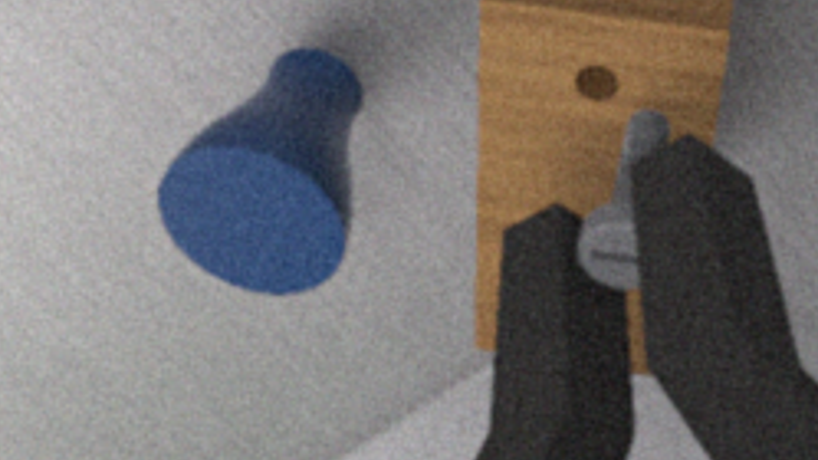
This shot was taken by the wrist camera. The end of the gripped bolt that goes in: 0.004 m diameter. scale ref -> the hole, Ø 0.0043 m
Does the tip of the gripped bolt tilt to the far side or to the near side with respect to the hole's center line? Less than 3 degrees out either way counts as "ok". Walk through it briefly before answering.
If it were straight, the gripped bolt would be seen about 39° from end-on
It's seen about 39° from end-on
Its tail end leans 39 - 39 = 0°
=> ok
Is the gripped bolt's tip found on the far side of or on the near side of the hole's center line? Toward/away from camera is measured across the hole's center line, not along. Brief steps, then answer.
Tip at (649, 125), hole at (597, 83)
Gap along the axis ≈ 6.5 mm
Pushed straight in, it lands at (657, 82)
Its miss has a component of 13.0 px to the near side
Scale that way ≈ 8.38 px/mm
Offset = 13.0 / 8.38 = 1.6 mm
=> Near side
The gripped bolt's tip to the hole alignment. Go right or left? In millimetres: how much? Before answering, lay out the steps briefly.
Tip at (649, 125), hole at (597, 83)
Gap along the axis ≈ 6.5 mm
Pushed straight in, it lands at (657, 82)
Its miss has a component of 58.8 px right
Scale that way ≈ 10.53 px/mm
Offset = 58.8 / 10.53 = 5.6 mm
=> 5.6 mm left
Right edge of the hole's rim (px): (619, 88)
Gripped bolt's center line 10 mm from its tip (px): (634, 197)
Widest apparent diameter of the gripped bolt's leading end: 44 px
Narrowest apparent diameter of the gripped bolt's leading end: 34 px
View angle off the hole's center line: 38 degrees
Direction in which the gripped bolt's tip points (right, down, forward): [0.23, -0.60, 0.77]
